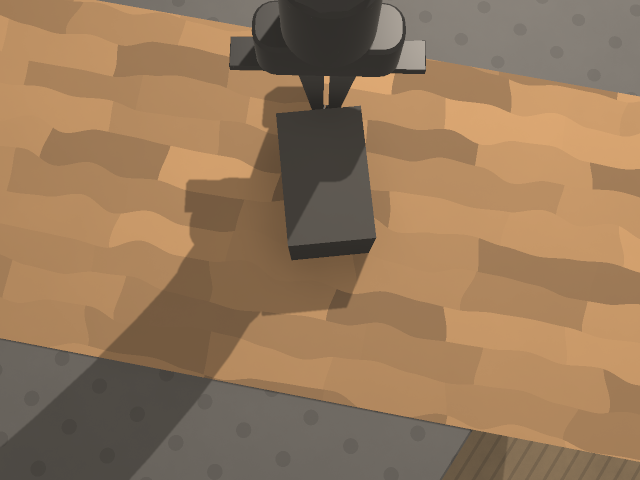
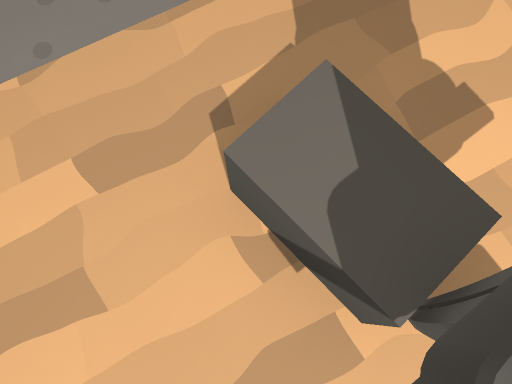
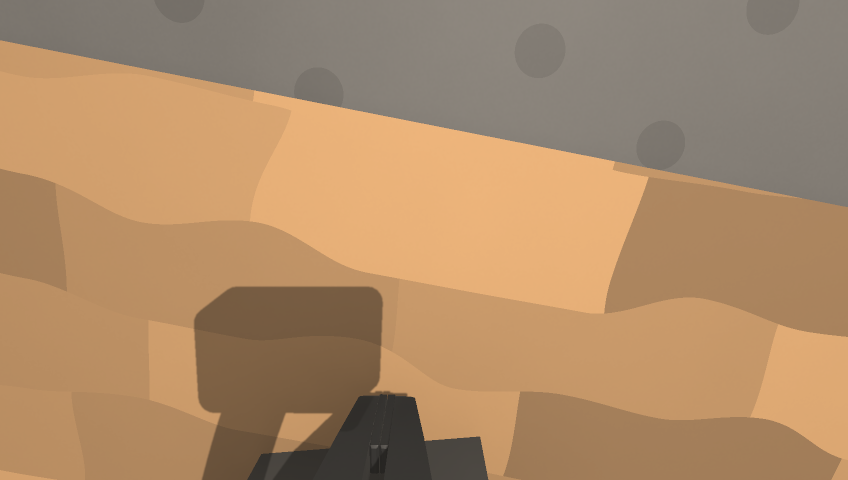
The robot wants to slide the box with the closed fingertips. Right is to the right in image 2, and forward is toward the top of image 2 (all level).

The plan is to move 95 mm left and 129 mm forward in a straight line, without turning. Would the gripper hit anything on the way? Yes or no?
Yes
